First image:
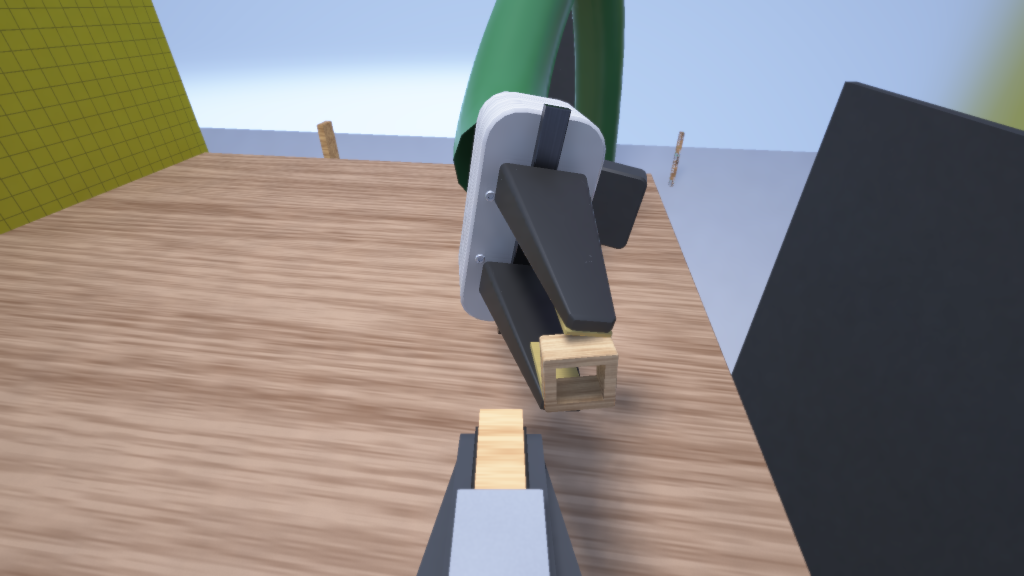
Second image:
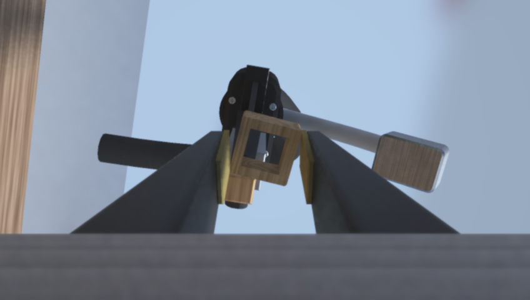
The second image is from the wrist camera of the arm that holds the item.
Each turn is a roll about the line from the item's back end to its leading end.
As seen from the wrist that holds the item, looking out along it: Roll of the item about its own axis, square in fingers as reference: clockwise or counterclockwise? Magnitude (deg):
clockwise, 15 degrees

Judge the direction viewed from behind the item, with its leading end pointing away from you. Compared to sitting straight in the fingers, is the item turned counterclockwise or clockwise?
clockwise

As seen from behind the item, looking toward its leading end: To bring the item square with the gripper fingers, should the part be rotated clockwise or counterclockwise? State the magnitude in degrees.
counterclockwise, 15 degrees
